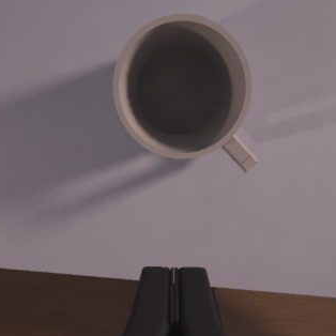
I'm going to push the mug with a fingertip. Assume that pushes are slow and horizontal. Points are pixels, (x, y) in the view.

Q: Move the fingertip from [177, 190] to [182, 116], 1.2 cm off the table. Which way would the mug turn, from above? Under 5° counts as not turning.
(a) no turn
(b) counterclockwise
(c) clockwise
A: a
